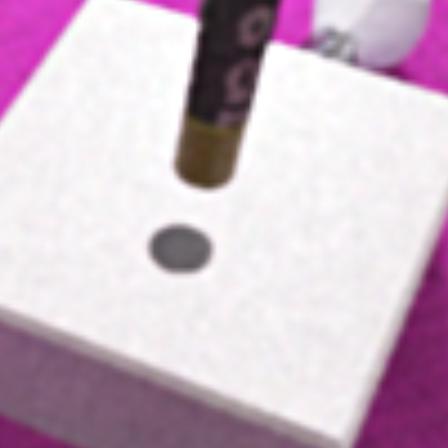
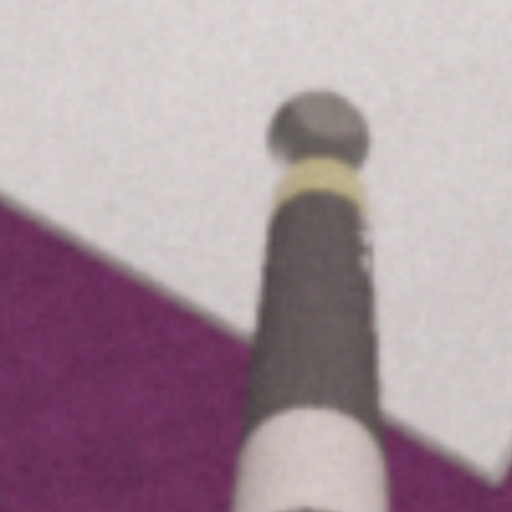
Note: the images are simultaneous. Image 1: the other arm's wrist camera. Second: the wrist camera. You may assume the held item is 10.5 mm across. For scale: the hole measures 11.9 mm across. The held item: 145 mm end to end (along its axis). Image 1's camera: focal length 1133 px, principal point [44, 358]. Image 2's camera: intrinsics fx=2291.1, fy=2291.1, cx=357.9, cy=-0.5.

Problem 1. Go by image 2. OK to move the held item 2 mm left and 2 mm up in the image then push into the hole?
No. Swing the held item's rear end 4 deg left, pivoting on its leading end. Then make that move, and push it straight in.
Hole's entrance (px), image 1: [180, 248]
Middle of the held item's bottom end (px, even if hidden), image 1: [203, 170]
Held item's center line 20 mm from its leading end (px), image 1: [224, 73]
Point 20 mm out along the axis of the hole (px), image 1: [189, 168]
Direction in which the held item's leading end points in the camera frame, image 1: [-0.03, 0.54, 0.84]
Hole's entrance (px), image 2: [318, 140]
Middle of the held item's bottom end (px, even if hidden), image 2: [320, 204]
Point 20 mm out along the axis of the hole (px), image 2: [304, 178]
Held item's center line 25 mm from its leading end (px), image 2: [318, 269]
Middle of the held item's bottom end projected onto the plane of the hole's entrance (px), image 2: [333, 161]
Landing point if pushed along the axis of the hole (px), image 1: [192, 259]

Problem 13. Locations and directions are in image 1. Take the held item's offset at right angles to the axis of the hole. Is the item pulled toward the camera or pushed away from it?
pulled

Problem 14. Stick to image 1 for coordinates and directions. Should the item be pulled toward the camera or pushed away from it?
pushed
